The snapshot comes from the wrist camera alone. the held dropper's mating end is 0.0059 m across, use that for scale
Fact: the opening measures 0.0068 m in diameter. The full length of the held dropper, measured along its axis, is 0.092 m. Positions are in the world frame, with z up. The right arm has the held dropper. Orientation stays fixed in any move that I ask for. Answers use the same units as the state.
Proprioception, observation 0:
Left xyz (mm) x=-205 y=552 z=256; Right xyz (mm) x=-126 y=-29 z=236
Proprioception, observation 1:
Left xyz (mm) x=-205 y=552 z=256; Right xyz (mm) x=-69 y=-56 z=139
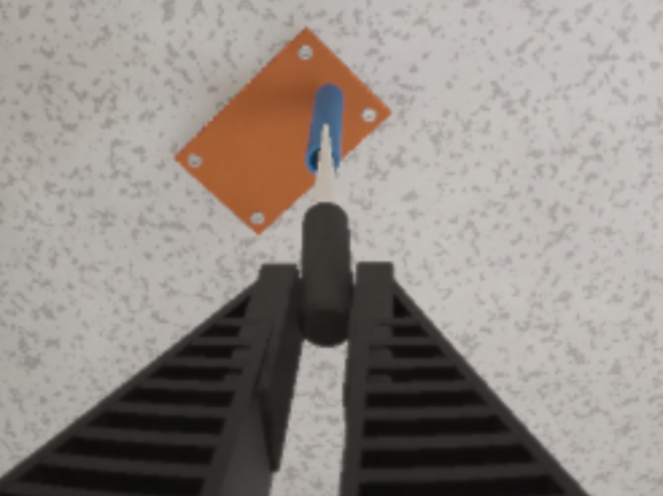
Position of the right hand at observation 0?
x=-126 y=-29 z=236

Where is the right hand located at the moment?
x=-69 y=-56 z=139

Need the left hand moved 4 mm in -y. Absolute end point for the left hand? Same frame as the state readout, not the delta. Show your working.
Now at x=-205 y=552 z=256
Move by x=0 y=-4 z=0
x: -205 + 0 = -205
y: 552 - 4 = 548
z: 256 + 0 = 256
=> x=-205 y=548 z=256
